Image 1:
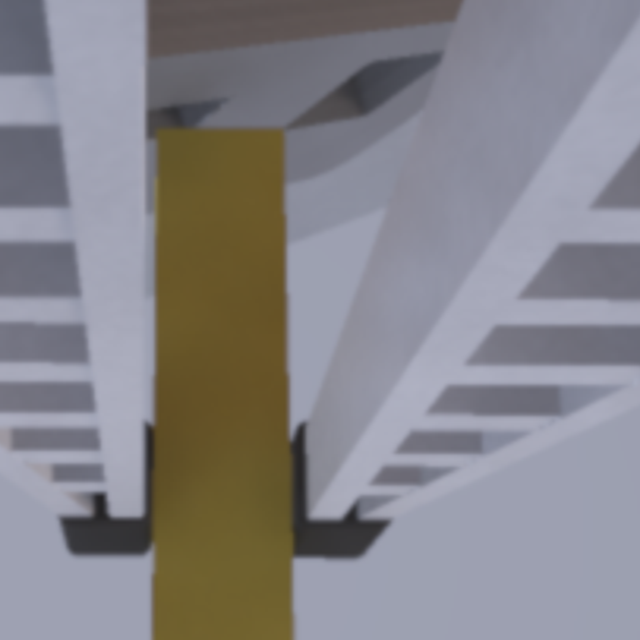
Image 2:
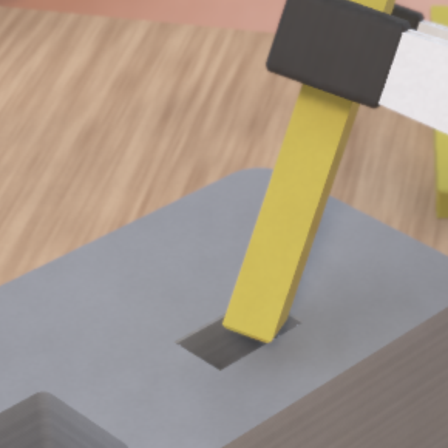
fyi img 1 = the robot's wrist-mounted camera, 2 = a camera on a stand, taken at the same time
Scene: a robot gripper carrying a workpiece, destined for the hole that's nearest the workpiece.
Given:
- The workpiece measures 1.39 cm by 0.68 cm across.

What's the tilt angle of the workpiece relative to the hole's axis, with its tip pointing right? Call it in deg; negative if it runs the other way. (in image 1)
19
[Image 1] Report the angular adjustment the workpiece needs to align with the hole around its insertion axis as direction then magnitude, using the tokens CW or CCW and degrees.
CW 32
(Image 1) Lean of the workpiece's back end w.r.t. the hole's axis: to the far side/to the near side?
Near side
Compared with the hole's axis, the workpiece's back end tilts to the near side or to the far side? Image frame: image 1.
Near side
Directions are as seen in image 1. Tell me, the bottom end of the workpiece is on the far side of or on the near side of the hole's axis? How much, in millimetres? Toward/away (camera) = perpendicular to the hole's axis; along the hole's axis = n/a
2.2 mm to the near side
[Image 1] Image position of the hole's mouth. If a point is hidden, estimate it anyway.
x=158, y=125
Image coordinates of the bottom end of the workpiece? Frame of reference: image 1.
x=218, y=141
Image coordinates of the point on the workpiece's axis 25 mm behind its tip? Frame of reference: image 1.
x=219, y=351
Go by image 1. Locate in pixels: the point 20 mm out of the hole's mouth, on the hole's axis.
x=222, y=288
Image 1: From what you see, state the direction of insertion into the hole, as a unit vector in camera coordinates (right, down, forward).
[-0.37, -0.93, 0.00]
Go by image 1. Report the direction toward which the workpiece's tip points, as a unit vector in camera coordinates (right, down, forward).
[0.02, -0.97, 0.23]
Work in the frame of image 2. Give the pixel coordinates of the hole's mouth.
x=239, y=331
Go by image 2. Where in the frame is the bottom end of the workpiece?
x=254, y=324
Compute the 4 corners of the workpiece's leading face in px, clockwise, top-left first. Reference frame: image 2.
x=242, y=307, x=282, y=321, x=267, y=343, x=225, y=328
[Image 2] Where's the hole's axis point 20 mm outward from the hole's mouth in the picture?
x=239, y=209
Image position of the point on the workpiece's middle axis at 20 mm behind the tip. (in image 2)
x=301, y=186
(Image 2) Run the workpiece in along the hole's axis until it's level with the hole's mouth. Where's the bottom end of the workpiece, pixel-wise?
x=254, y=355
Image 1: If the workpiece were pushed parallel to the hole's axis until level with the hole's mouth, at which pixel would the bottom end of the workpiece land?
x=201, y=98
